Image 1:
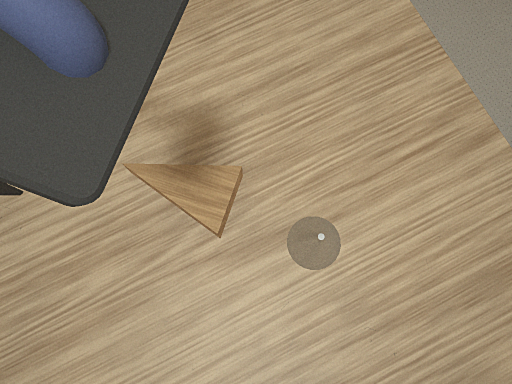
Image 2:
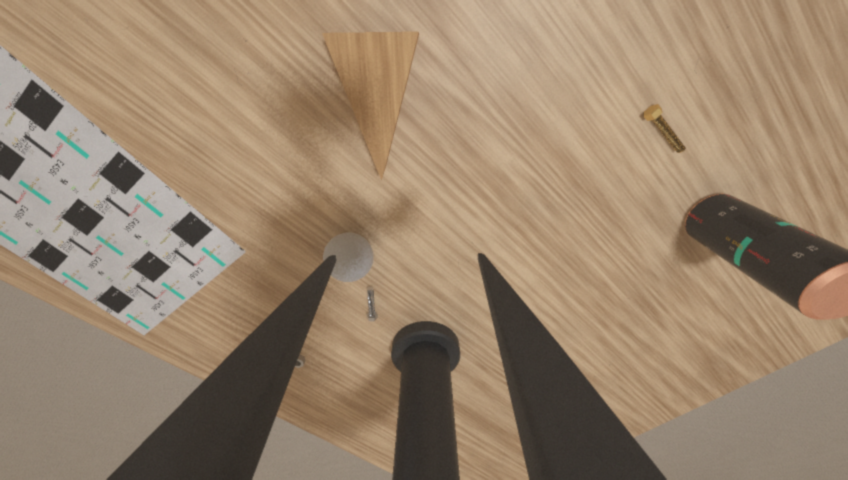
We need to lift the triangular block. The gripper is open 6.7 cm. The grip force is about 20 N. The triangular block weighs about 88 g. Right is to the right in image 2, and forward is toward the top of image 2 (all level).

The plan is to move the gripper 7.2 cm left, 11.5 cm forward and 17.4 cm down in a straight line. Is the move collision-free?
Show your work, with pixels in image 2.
Path of the gripper's tip: [406, 256] to [319, 6]
Height above the table: 19.0 cm to 1.7 cm
Nothing is in the way.
Answer: Yes.
